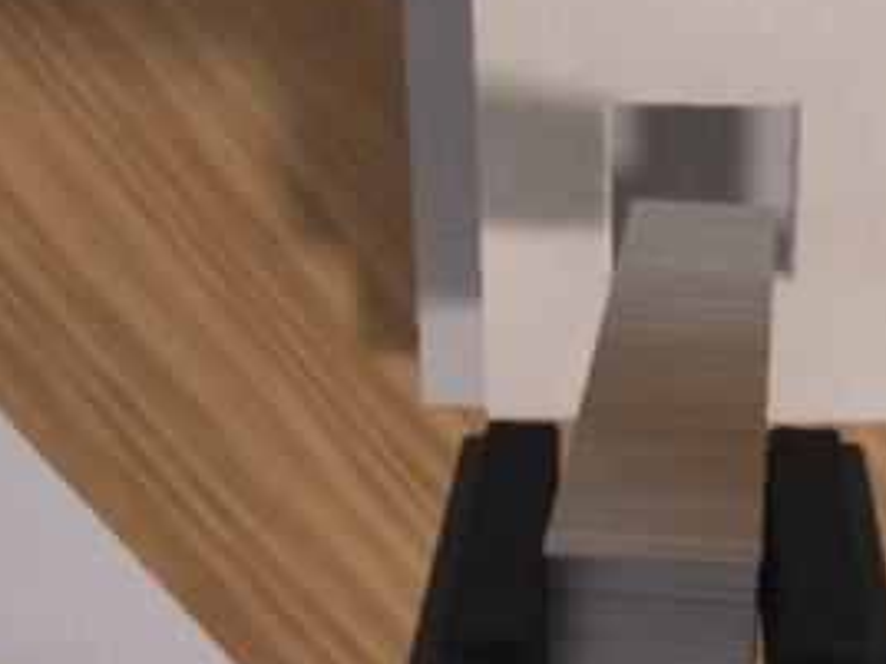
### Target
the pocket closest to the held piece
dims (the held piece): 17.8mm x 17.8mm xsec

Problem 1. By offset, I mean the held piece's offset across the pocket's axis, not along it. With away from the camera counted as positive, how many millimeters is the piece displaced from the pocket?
1 mm
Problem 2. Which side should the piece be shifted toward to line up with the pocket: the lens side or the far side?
the lens side
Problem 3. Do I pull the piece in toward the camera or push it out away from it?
Pull it in toward the camera, 1 mm.
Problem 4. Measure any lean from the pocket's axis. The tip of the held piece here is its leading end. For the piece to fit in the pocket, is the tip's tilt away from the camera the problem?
No
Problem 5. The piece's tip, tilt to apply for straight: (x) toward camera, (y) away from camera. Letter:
y
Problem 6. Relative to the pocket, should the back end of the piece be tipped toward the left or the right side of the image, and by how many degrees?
Toward the right side, 4 degrees
